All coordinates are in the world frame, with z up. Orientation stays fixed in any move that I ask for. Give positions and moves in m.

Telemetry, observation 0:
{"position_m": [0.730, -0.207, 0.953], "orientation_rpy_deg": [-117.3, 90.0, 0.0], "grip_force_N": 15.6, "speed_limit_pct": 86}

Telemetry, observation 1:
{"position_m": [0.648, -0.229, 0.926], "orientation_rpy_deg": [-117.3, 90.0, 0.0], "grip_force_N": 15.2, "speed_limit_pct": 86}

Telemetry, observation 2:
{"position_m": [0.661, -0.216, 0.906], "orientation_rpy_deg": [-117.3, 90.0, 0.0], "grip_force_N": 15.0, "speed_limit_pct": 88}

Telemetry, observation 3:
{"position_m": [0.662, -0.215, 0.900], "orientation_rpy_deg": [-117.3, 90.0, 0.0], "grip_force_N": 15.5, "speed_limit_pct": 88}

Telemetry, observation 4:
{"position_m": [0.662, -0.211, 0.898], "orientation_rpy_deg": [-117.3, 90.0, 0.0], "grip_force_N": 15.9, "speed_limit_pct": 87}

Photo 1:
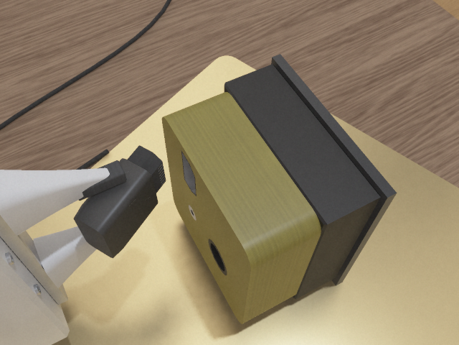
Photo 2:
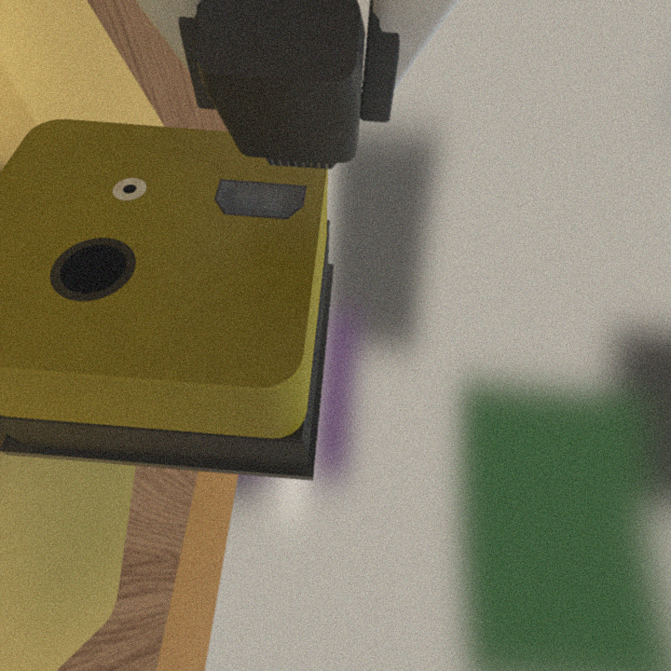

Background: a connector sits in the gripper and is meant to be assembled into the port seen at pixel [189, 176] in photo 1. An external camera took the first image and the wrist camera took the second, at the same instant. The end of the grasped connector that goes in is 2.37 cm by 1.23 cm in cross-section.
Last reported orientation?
[-117.3, 90.0, 0.0]
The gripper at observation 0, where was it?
[0.730, -0.207, 0.953]
